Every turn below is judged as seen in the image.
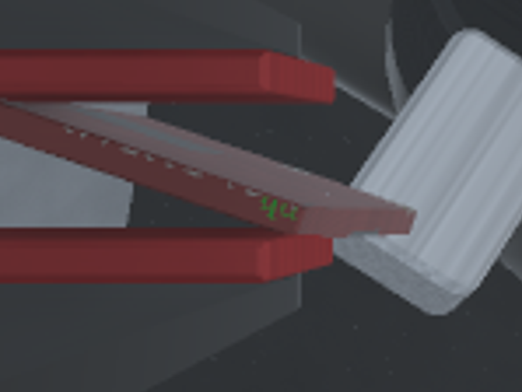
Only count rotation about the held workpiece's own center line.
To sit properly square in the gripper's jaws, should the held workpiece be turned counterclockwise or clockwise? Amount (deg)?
19 degrees counterclockwise
